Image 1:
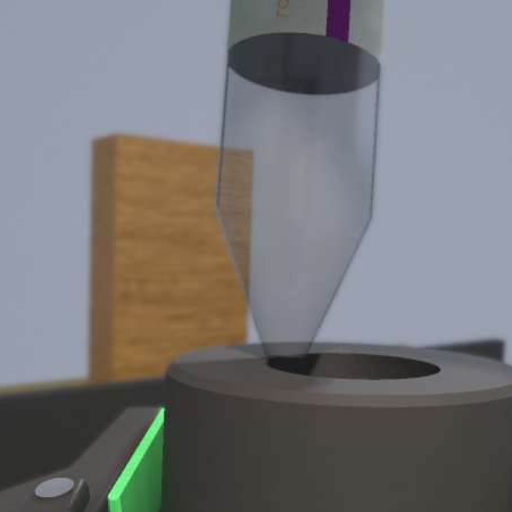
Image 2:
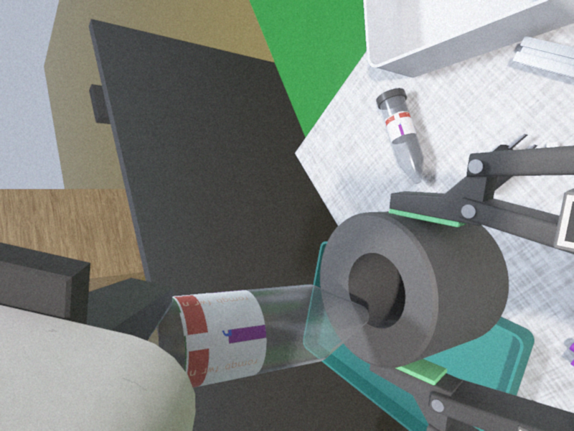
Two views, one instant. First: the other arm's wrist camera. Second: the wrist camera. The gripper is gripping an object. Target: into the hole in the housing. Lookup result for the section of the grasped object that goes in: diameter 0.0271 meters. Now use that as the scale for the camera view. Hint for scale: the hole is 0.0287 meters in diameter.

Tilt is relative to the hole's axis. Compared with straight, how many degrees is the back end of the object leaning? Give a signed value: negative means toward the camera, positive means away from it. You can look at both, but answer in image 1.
+5°

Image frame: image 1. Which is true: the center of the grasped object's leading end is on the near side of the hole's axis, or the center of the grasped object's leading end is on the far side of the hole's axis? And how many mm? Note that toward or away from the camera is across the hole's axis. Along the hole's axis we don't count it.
4.1 mm to the far side

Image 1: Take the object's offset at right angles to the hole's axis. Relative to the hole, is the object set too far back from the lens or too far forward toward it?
Too far back from the lens, 4.1 mm.

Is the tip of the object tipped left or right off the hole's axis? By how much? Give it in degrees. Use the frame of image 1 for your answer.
1 degree left
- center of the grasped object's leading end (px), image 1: (285, 356)
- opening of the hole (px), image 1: (352, 364)
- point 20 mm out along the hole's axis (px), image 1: (357, 242)
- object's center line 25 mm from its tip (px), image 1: (294, 210)
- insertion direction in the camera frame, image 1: [-0.04, 1.00, 0.01]
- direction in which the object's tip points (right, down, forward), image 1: [-0.06, 0.99, -0.08]
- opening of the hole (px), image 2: (374, 290)
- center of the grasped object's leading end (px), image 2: (363, 314)
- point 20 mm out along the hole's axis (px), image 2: (336, 297)
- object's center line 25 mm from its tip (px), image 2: (310, 322)
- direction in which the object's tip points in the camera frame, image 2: [0.85, 0.01, 0.52]
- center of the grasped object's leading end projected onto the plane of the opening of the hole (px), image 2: (363, 314)
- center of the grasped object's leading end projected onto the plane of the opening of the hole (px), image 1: (285, 358)
